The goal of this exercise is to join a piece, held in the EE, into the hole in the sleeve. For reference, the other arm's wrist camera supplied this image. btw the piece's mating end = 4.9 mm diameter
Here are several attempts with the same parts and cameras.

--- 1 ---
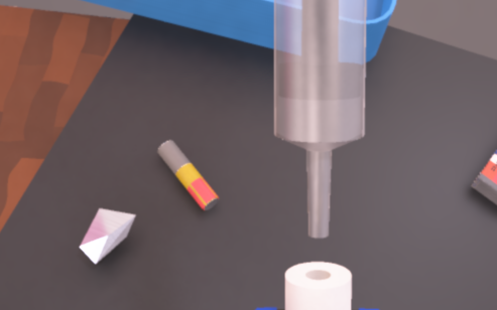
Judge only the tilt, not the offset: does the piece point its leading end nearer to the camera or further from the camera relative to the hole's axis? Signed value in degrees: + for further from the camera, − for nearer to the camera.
0
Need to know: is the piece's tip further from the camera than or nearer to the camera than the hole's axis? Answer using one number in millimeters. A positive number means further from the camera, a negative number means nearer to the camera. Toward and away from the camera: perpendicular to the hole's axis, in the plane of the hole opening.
0
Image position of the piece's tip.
(318, 234)
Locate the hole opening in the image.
(318, 274)
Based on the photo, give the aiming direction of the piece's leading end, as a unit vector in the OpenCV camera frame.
[-0.01, 0.99, 0.13]

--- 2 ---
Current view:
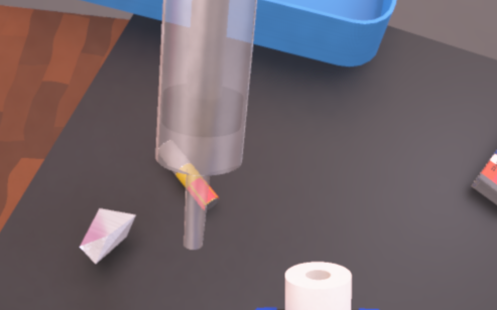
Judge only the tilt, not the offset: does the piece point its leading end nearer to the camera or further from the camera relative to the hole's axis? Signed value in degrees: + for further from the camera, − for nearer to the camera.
10
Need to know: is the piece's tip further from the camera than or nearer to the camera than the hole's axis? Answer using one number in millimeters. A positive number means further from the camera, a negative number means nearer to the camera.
12
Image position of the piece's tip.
(193, 244)
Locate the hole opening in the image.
(318, 274)
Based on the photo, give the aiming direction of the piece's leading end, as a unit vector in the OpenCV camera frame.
[-0.12, 0.95, 0.30]

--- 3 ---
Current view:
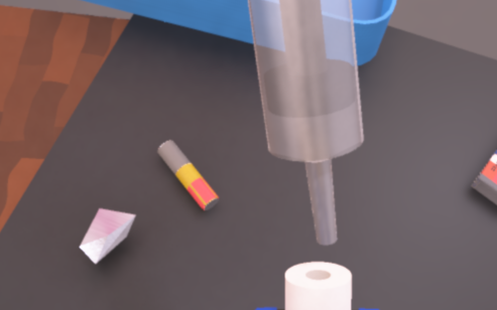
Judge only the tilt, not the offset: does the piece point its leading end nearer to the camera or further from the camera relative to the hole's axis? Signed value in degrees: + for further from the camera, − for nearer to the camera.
10
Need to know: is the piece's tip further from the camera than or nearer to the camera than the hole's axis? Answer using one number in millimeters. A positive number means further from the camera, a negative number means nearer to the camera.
-4
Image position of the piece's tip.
(326, 239)
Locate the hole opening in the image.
(318, 274)
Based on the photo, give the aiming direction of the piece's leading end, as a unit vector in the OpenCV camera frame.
[0.11, 0.95, 0.31]

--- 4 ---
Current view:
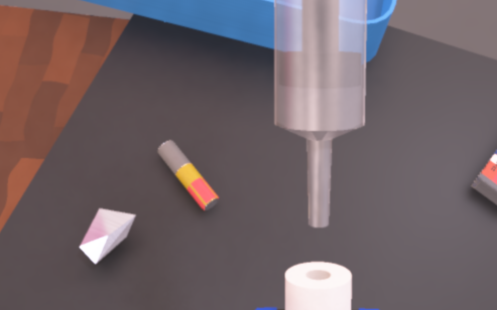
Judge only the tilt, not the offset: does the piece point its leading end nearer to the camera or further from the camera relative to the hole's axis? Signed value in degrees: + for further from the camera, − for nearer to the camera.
0
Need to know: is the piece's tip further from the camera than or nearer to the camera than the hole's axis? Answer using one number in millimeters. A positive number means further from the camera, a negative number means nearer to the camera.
0
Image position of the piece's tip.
(318, 224)
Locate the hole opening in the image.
(318, 274)
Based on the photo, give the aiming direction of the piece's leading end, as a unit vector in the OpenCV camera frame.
[-0.01, 0.99, 0.13]

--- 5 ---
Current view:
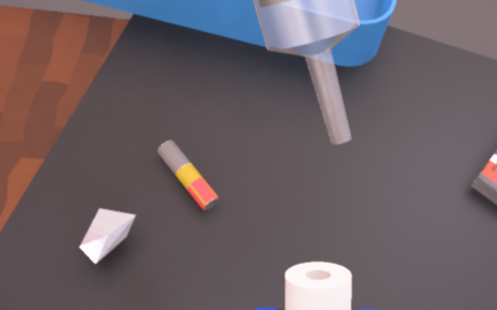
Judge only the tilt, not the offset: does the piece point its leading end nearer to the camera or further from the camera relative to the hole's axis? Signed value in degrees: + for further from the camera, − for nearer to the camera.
5
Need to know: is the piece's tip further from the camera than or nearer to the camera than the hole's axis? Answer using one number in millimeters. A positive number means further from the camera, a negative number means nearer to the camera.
-4
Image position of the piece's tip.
(341, 140)
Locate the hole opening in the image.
(318, 274)
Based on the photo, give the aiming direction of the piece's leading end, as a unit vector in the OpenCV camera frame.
[0.26, 0.94, 0.21]

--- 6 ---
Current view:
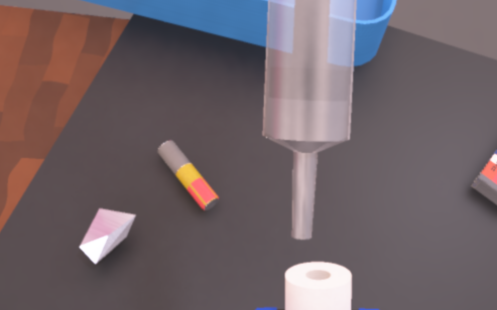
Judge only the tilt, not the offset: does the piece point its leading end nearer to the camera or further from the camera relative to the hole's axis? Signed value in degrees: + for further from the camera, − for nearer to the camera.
-5
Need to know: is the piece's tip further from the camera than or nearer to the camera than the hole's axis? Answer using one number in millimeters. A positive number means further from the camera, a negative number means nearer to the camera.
2
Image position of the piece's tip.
(301, 236)
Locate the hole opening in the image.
(318, 274)
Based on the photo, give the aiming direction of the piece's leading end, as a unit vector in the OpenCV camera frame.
[-0.05, 1.00, 0.05]

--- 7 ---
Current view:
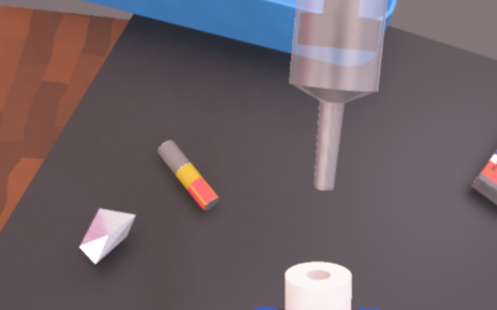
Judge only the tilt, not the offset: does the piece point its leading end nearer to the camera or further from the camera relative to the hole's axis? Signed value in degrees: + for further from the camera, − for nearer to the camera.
-3
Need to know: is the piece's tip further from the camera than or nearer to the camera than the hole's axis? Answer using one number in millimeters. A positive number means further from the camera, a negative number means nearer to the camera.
2
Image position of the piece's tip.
(323, 188)
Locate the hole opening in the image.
(318, 274)
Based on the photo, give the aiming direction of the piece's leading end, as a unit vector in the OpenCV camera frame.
[-0.09, 0.99, 0.09]

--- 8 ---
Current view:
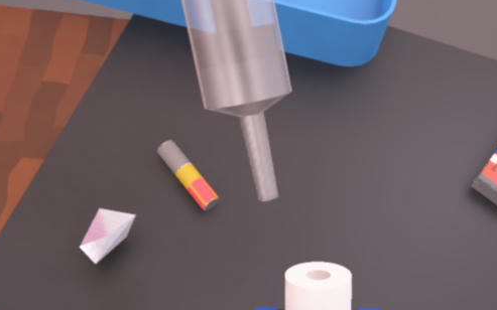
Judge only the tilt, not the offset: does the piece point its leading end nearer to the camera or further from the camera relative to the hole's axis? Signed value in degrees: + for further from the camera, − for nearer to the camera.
-2
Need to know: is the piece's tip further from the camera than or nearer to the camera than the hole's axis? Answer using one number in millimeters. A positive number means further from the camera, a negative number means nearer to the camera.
3
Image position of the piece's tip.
(268, 198)
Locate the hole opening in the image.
(318, 274)
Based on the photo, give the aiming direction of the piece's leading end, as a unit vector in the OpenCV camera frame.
[0.19, 0.98, 0.10]
